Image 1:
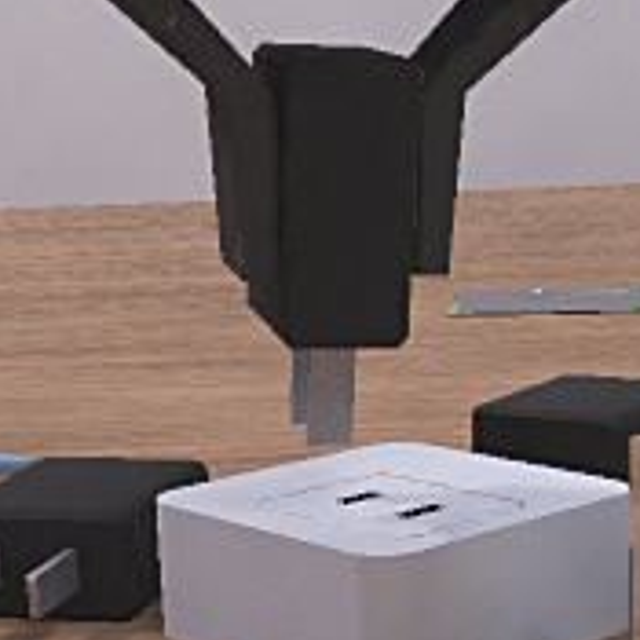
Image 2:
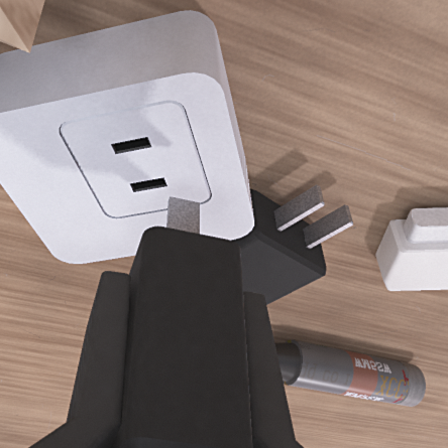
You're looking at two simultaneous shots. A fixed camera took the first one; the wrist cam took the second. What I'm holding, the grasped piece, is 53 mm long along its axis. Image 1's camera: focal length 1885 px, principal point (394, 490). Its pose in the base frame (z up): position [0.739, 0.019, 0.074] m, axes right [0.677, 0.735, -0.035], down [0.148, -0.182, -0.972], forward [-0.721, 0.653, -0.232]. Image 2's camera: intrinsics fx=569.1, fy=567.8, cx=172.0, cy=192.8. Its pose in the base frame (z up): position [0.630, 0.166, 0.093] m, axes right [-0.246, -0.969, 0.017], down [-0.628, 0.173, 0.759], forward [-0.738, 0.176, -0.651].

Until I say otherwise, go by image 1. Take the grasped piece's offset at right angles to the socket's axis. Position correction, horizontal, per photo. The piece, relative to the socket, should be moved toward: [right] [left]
Right
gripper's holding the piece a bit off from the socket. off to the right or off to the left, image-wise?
to the left
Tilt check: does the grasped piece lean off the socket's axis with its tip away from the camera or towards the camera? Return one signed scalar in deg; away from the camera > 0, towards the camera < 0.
2.4
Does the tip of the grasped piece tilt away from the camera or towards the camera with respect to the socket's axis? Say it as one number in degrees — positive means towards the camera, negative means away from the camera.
-2.4
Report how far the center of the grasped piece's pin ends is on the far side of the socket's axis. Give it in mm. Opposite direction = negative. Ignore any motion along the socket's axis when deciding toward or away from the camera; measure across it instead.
2.4
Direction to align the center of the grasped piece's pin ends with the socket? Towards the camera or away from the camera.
towards
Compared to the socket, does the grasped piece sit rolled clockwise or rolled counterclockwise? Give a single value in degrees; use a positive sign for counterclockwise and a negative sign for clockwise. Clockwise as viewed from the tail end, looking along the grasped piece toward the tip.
-28.6
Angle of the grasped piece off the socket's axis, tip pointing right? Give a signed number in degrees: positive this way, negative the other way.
-4.7
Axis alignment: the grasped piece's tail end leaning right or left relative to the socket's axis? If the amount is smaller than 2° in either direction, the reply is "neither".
right
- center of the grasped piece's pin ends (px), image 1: (319, 435)
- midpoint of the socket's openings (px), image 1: (389, 504)
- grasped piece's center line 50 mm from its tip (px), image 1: (333, 76)
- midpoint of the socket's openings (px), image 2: (140, 166)
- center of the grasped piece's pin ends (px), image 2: (176, 220)
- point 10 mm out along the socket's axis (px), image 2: (139, 201)
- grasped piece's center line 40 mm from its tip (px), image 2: (168, 404)
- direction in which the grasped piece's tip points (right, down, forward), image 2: [0.04, -0.71, 0.71]
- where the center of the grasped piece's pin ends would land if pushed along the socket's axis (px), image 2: (175, 185)
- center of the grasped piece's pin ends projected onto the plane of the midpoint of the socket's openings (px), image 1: (322, 503)
